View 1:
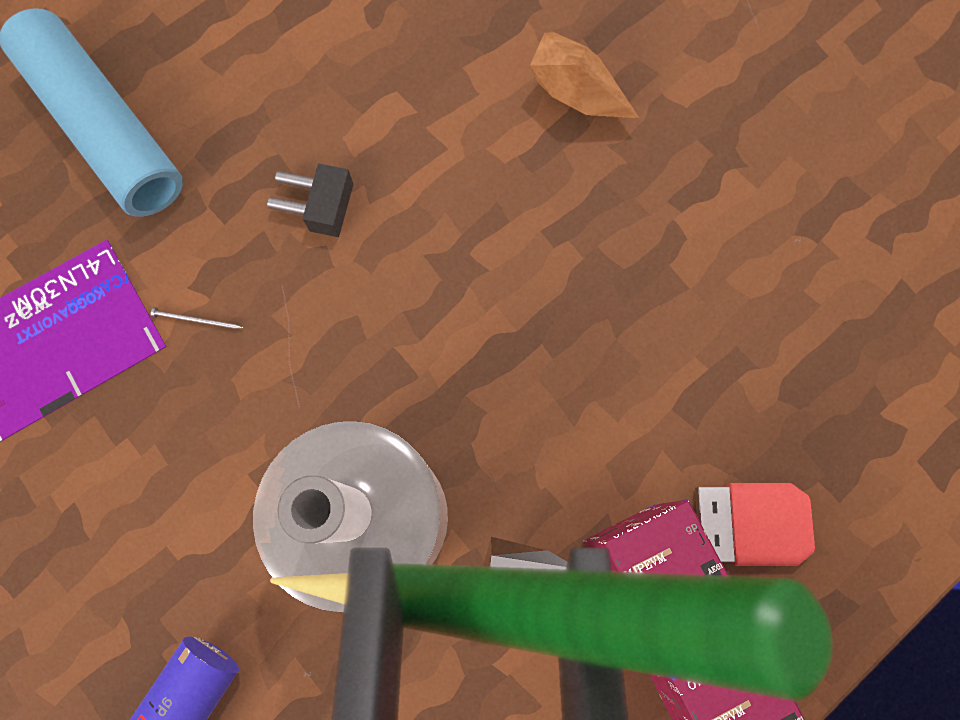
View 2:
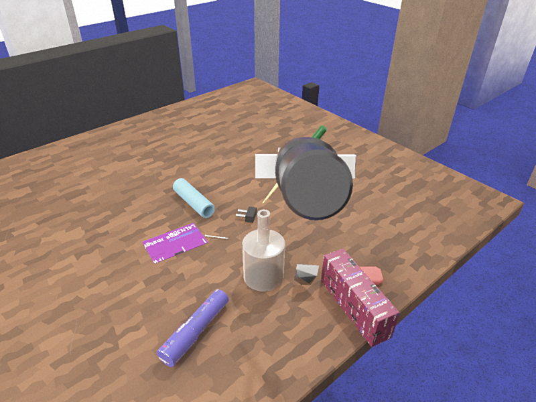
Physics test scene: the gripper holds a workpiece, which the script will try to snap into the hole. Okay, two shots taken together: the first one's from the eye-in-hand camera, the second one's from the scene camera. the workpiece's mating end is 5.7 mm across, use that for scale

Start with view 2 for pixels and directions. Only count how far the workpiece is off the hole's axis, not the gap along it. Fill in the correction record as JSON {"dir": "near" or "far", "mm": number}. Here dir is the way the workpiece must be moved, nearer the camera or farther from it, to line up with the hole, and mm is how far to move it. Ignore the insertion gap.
{"dir": "far", "mm": 15}
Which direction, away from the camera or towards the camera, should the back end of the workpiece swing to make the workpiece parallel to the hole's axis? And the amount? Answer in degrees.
1 degree towards
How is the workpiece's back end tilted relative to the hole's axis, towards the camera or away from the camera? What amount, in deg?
1 degree away
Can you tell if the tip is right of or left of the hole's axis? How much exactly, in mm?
1 mm left
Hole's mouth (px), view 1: (310, 509)
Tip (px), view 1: (273, 580)
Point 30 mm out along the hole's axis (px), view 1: (279, 504)
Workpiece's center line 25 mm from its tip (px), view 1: (319, 585)
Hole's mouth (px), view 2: (263, 213)
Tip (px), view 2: (262, 203)
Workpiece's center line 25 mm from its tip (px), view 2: (274, 188)
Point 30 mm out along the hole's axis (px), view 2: (263, 194)
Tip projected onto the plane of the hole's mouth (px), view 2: (262, 220)
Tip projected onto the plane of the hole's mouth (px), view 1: (303, 573)
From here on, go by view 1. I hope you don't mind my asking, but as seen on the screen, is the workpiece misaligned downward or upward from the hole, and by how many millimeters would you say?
Downward, 15 mm
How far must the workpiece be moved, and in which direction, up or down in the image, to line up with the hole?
15 mm up
